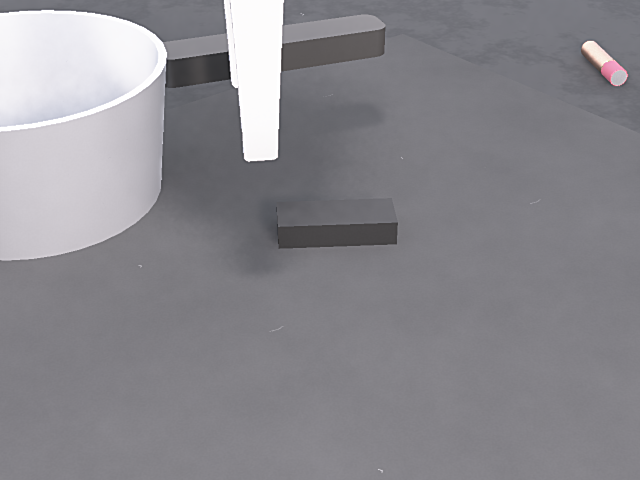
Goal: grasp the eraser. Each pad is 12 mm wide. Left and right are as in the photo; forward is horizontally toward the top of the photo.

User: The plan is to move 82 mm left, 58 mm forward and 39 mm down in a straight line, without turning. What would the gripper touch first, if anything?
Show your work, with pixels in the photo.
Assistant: Path of the gripper's tip: (252, 119) to (90, 137)
Height above the table: 60 mm to 22 mm
After 42 mm, a finger hits the pan at (170, 59).
Answer: The pan
